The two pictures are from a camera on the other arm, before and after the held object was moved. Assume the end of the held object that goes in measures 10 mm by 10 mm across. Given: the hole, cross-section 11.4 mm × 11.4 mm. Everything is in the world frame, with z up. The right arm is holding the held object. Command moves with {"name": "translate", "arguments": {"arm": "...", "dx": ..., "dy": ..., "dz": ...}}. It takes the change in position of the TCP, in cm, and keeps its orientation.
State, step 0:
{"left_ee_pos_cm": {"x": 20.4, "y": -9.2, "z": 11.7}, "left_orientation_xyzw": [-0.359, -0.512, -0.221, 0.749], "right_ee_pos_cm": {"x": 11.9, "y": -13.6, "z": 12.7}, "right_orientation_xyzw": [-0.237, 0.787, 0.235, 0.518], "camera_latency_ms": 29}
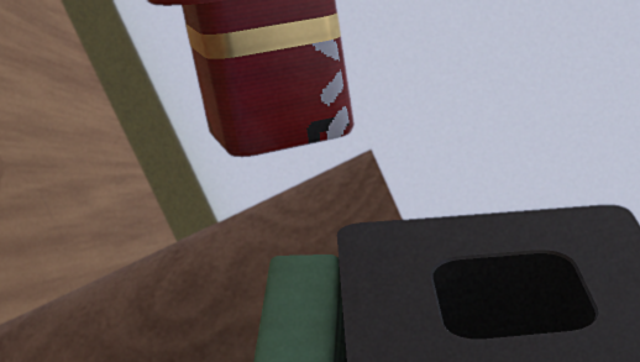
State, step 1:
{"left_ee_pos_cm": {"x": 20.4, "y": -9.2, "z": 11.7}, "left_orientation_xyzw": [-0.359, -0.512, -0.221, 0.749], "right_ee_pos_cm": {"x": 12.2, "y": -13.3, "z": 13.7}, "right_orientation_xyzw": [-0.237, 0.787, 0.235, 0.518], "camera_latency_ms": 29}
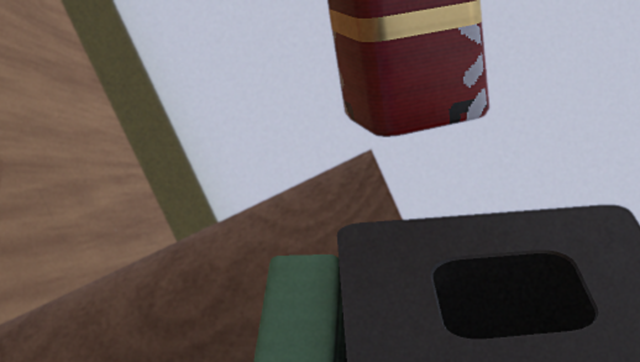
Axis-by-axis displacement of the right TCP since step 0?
{"x": 0.3, "y": 0.3, "z": 1.0}
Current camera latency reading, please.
29 ms
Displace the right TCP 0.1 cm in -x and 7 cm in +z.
{"name": "translate", "arguments": {"arm": "right", "dx": -0.1, "dy": 0.0, "dz": 7.0}}
